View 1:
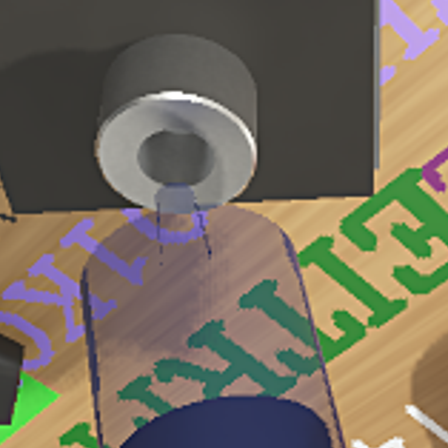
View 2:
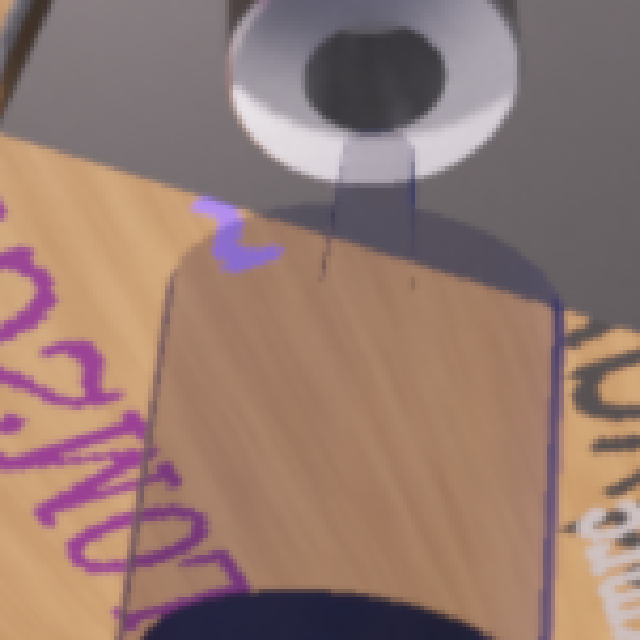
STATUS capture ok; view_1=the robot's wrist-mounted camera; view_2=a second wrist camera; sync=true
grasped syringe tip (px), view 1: x=174, y=196
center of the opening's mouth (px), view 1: x=176, y=159
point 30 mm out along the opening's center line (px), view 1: x=161, y=375
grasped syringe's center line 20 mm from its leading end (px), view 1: x=201, y=341
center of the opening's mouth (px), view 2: x=374, y=79
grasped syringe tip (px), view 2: x=379, y=151
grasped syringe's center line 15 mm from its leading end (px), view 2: x=359, y=368
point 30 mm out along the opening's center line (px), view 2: x=394, y=475
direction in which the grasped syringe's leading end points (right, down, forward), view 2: [0.10, -0.89, 0.44]
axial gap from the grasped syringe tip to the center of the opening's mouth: 5.9 mm
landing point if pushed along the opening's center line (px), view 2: x=375, y=82
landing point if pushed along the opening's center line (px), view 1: x=177, y=158
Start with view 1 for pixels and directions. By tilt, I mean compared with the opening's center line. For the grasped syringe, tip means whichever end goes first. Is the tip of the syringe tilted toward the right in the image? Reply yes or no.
no
